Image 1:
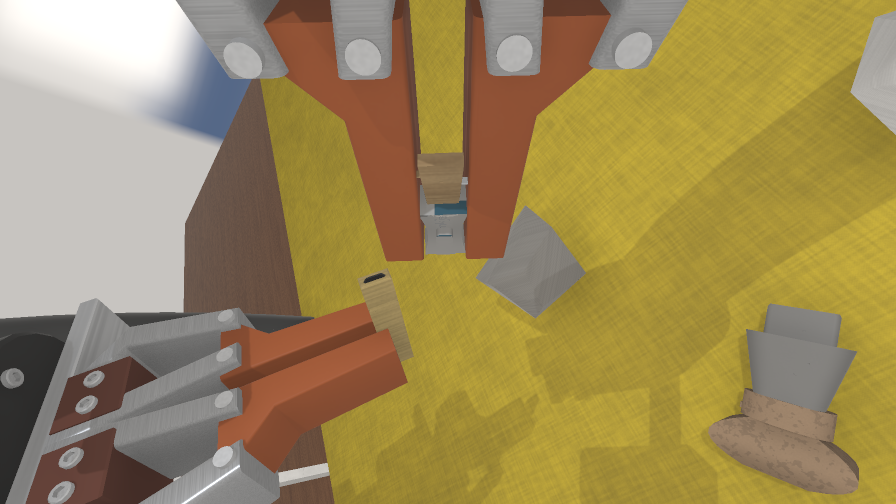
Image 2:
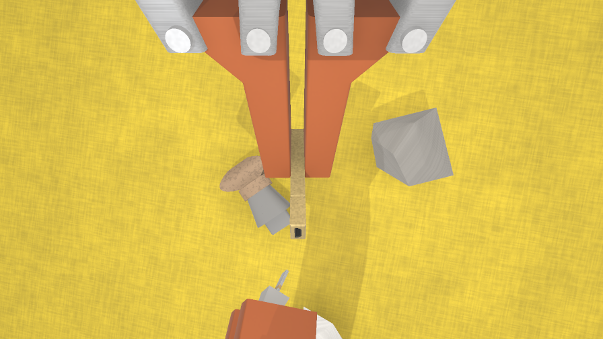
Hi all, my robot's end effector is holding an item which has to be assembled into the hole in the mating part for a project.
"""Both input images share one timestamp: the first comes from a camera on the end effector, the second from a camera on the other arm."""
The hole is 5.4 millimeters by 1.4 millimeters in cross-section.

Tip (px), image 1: [445, 252]
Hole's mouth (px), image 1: [374, 277]
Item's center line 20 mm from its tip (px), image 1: [443, 216]
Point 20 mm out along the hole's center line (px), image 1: [354, 218]
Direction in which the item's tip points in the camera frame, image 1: [0.02, 0.38, 0.92]
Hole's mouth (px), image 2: [298, 232]
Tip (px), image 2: [285, 272]
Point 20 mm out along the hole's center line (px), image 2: [298, 312]
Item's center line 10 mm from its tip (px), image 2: [271, 302]
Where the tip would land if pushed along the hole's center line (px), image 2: [286, 259]
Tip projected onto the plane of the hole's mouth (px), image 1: [447, 263]
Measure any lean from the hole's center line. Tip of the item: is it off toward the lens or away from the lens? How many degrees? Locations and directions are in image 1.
Away from the lens, 24°
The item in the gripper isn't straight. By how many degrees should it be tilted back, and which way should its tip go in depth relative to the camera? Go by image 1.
24°, tip toward the camera
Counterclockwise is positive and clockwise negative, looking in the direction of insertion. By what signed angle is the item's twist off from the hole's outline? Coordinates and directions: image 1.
-21°
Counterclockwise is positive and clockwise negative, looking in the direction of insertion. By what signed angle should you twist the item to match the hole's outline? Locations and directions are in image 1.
+21°
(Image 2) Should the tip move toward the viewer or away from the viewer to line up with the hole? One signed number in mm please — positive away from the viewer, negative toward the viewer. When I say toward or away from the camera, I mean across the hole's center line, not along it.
-19.3
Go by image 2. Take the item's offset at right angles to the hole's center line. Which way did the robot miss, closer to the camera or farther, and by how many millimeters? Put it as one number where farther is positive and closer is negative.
+19.3 mm
